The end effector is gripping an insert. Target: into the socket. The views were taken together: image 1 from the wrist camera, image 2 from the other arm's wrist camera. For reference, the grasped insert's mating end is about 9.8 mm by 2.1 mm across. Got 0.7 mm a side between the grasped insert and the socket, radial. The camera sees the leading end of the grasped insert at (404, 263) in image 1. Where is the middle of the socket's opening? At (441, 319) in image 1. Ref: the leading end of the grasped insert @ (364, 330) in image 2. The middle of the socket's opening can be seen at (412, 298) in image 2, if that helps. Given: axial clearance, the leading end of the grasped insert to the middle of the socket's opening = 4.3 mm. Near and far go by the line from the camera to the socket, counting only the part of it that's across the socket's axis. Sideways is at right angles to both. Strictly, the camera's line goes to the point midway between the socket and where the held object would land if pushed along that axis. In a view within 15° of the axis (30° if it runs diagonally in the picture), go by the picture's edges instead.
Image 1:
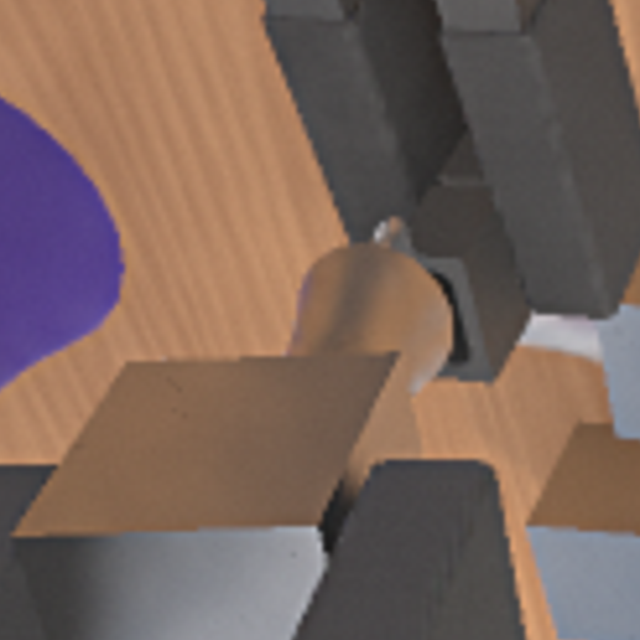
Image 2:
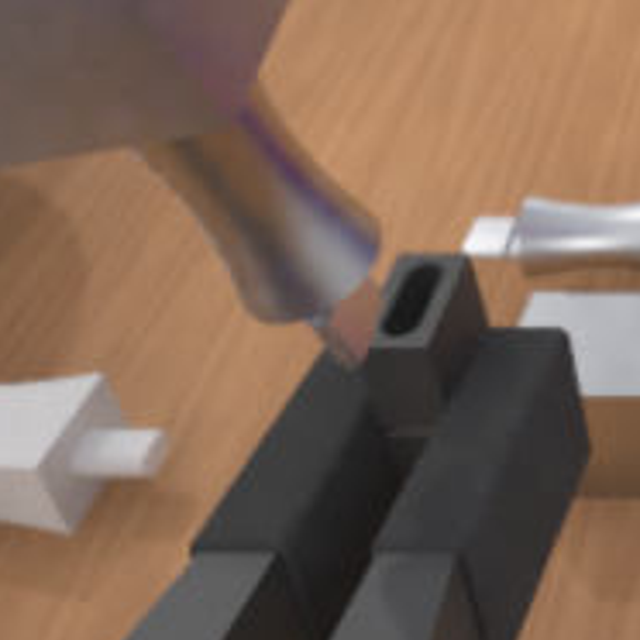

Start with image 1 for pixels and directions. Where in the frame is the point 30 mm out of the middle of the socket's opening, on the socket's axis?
(306, 544)

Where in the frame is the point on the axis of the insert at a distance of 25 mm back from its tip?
(327, 415)

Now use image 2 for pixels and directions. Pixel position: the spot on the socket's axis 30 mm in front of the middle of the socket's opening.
(327, 36)

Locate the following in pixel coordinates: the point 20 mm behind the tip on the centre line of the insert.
(248, 180)

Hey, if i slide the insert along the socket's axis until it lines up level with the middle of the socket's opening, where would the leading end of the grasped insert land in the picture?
(376, 365)

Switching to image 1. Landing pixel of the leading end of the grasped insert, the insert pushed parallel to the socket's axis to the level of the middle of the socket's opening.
(422, 234)

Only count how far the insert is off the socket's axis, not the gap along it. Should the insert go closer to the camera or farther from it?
Farther

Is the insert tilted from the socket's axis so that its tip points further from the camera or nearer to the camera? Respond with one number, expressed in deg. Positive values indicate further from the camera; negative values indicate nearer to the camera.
13

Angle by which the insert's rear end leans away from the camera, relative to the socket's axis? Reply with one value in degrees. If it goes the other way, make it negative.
-13

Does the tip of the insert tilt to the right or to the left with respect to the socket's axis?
left

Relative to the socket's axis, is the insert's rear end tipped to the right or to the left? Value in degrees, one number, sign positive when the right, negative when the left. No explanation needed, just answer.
3
